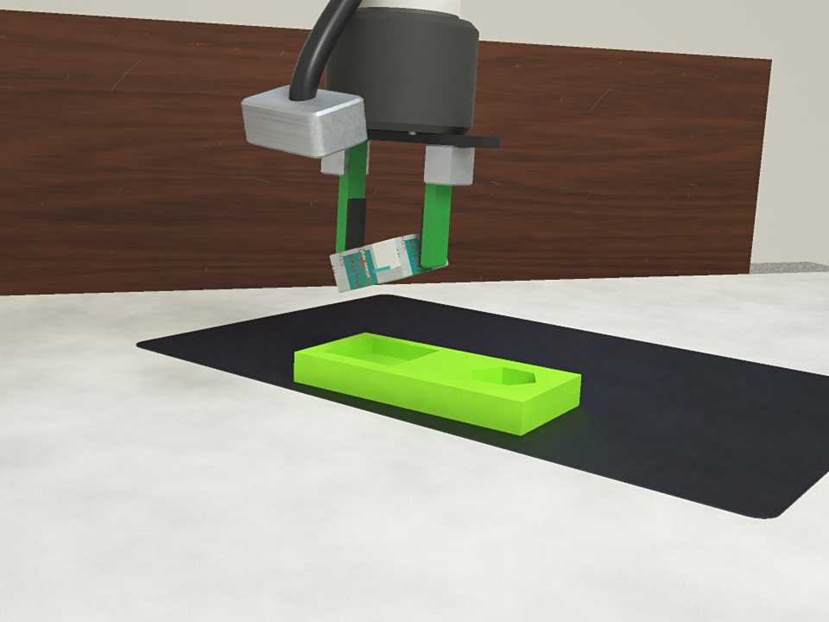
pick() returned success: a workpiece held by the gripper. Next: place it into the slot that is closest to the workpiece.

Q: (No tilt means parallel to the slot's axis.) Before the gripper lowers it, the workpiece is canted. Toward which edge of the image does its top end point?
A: Left

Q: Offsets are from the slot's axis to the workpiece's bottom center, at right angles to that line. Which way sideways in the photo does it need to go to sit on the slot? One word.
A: left

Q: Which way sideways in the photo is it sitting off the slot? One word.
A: right

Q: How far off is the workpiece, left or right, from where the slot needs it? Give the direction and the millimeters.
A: 6 mm right

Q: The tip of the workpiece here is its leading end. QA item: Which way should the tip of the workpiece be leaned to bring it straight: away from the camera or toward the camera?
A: The tip should be leaned 8.8° away from the camera.

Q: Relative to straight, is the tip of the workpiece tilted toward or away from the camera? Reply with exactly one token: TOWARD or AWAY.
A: TOWARD

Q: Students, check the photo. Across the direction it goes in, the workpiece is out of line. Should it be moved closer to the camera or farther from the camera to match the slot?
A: Closer

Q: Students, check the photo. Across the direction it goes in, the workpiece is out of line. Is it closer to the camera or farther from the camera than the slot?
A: Farther

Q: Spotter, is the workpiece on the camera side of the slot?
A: No
